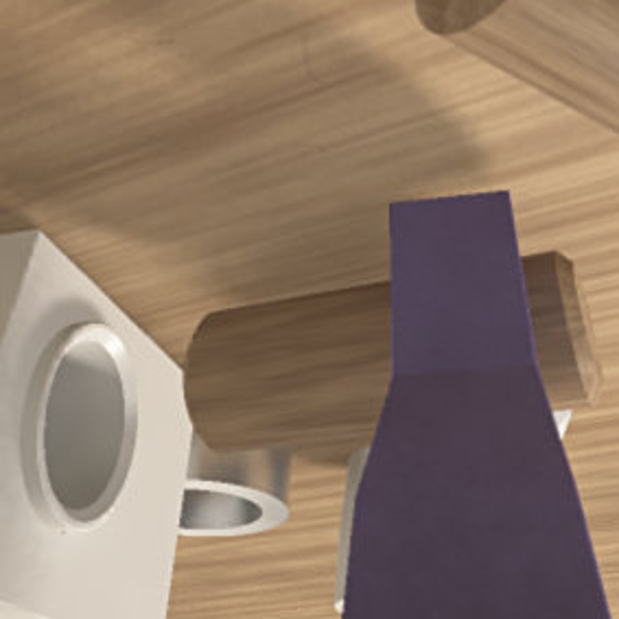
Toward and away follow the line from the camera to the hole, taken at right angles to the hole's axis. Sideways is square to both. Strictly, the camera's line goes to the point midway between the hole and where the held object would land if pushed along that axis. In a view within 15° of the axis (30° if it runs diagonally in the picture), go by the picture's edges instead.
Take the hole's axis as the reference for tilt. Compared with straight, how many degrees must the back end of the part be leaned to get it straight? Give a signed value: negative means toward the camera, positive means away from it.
+5.0°
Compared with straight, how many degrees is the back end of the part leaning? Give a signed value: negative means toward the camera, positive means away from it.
-5.0°
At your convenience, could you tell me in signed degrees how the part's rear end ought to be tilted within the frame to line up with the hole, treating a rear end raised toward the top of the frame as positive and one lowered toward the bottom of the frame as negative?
-2.1°
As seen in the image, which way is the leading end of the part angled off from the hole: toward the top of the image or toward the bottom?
bottom
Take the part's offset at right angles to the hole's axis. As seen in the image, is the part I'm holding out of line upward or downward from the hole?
upward
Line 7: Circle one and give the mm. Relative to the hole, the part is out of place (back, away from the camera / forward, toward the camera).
Forward, toward the camera, 2 mm
